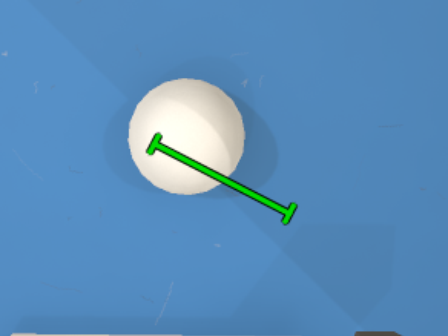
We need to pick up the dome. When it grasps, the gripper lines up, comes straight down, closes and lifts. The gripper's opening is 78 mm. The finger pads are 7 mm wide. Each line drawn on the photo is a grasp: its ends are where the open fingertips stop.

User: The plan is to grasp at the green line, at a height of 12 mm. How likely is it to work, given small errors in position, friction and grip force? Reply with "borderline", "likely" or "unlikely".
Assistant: unlikely
